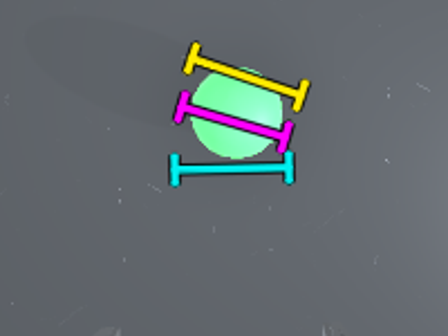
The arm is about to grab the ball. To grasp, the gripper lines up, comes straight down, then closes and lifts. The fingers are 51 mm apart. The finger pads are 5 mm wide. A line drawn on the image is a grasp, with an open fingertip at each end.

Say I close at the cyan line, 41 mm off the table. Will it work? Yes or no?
No
